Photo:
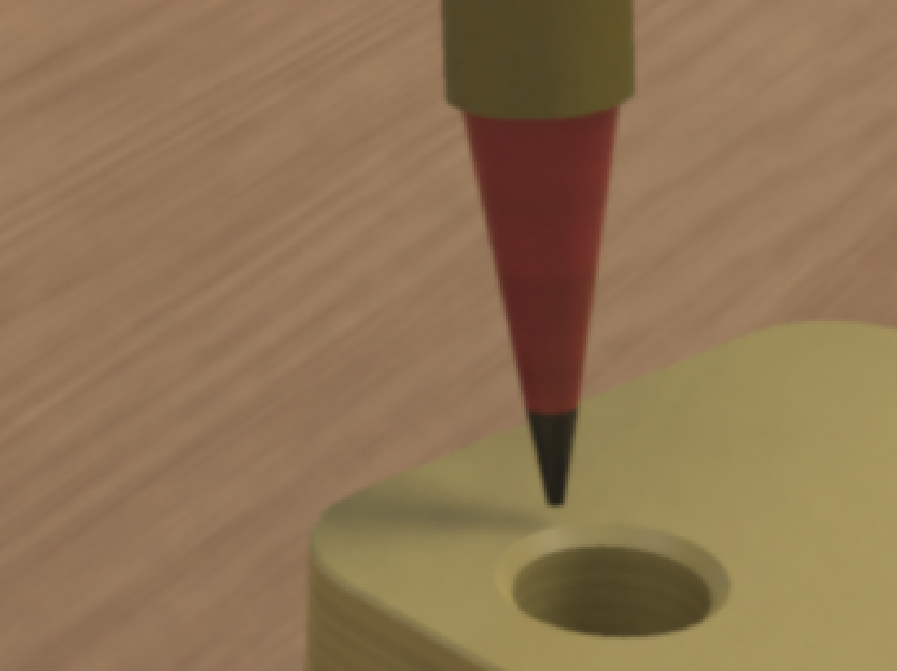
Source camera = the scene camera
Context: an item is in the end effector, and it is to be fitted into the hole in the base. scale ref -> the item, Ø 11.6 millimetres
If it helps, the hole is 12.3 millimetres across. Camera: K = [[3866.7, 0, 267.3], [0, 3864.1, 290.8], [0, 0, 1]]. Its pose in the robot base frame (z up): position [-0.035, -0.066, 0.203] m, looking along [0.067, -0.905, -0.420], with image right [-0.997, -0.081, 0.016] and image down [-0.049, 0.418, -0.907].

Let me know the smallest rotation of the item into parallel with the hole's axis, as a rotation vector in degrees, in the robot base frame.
[-6, -5, 0]
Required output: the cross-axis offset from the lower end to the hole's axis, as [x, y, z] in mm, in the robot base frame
[-3.6, 6.9, 0.0]
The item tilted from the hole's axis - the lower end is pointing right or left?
Right
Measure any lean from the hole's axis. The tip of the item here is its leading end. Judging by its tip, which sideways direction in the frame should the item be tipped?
Left
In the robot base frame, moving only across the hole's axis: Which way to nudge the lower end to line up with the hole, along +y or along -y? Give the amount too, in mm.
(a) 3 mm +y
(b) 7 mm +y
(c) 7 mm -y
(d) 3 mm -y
b
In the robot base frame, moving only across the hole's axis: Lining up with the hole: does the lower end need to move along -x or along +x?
-x
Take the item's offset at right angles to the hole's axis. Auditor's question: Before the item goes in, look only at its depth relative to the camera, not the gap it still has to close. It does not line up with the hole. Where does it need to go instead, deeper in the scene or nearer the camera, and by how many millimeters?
Nearer the camera, 7 mm
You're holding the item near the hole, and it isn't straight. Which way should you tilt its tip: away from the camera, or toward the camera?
away
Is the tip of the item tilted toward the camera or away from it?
toward
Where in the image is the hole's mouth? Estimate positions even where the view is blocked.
[612, 578]
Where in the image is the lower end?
[555, 503]
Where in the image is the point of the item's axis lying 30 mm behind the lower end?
[538, 42]
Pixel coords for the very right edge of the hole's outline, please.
[713, 585]
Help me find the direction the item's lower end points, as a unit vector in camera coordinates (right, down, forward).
[0.06, 0.95, 0.32]
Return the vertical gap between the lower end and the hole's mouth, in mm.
1 mm
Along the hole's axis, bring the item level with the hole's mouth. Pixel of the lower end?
[554, 522]
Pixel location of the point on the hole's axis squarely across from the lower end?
[613, 559]
